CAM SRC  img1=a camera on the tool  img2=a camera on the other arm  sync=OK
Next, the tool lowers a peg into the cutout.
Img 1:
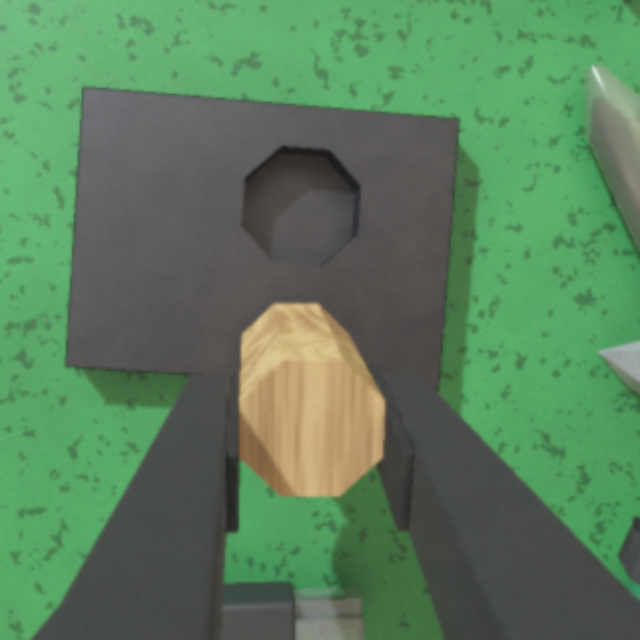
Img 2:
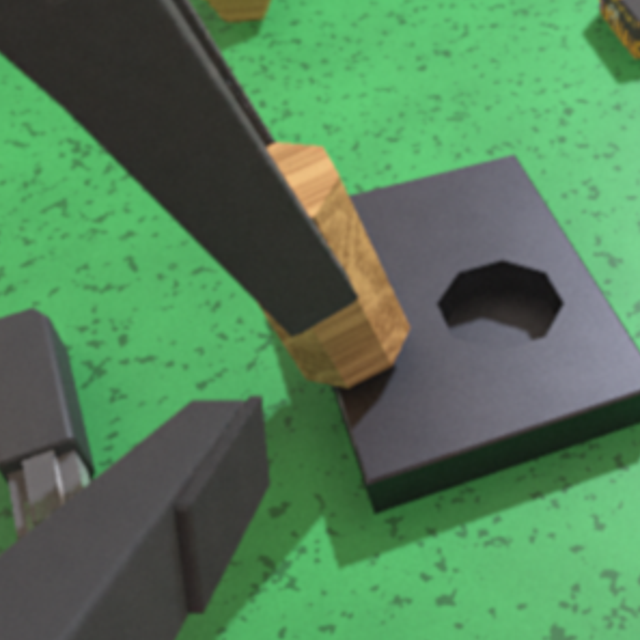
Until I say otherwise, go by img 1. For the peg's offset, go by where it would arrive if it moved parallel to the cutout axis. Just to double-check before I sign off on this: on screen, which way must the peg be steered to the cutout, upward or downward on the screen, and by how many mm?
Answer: Upward, 31.8 mm
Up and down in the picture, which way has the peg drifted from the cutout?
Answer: Down
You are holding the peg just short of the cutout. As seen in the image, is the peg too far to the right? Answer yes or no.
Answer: No
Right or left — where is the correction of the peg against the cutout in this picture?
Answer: Right
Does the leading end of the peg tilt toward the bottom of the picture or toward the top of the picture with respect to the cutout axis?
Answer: Up
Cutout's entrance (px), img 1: (301, 206)
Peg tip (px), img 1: (295, 356)
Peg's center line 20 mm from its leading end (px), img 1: (302, 386)
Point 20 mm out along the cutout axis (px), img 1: (310, 193)
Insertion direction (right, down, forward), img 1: [-0.05, -0.03, 1.00]
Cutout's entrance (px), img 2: (500, 303)
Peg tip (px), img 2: (351, 338)
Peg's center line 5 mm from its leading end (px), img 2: (342, 322)
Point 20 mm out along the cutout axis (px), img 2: (496, 232)
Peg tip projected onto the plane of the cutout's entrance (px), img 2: (353, 349)
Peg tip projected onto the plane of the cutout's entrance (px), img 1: (294, 354)
